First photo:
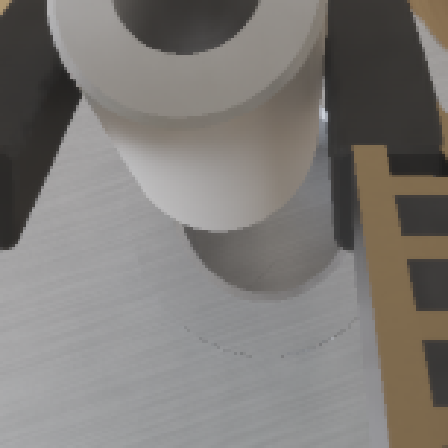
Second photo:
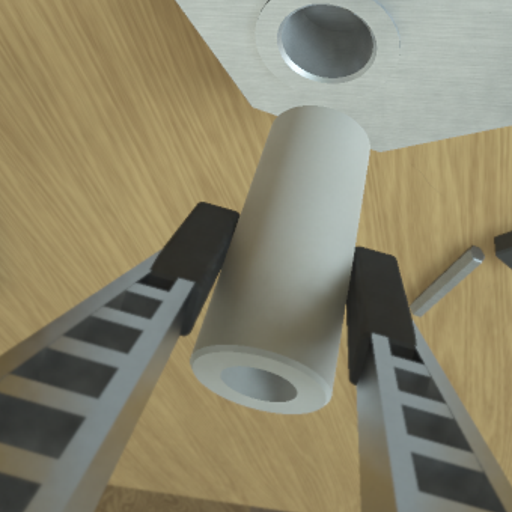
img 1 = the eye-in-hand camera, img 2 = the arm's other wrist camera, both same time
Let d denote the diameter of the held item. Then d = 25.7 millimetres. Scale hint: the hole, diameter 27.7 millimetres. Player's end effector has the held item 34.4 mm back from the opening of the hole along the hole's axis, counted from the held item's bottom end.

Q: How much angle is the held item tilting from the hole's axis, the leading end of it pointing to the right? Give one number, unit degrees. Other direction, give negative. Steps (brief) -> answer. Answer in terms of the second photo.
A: Leading end at (319, 142)
50 mm back along its center line: (268, 346)
If it were straight, that would be at (275, 346)
The difference has a component of 6.7 px to the left
At about 5.45 px/mm, that's 6.7 / 5.45 = 1.2 mm
Its rear end leans asin(1.2 / 50) = 1° that way, so its leading end points to the right
Answer: 1

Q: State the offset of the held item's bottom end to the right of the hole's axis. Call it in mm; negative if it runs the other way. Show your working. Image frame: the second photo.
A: Leading end at (319, 142), hole at (326, 45)
Gap along the axis ≈ 34.4 mm
Pushed straight in, it lands at (338, 56)
Its miss has a component of 14.1 px to the right
Scale that way ≈ 3.35 px/mm
Offset = 14.1 / 3.35 = 4.2 mm
Answer: 4.2

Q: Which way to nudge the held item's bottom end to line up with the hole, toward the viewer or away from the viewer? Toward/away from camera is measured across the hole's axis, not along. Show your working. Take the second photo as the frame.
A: Leading end at (319, 142), hole at (326, 45)
Gap along the axis ≈ 34.4 mm
Pushed straight in, it lands at (338, 56)
Its miss has a component of 7.9 px away from the viewer
Scale that way ≈ 2.58 px/mm
Offset = 7.9 / 2.58 = 3.1 mm
Answer: toward

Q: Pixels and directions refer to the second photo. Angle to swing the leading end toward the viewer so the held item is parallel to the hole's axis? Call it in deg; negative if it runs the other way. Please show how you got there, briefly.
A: If it were straight, the held item would be seen about 49° from end-on
It's seen about 50° from end-on
Its rear end leans 50 - 49 = 1° away from the viewer, so its leading end points toward the viewer
Answer: -1
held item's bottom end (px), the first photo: (222, 121)
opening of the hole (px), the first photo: (266, 189)
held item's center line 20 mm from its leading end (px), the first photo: (212, 81)
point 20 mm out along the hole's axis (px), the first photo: (259, 165)
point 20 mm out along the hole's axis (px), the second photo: (315, 91)
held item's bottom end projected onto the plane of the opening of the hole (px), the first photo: (239, 168)
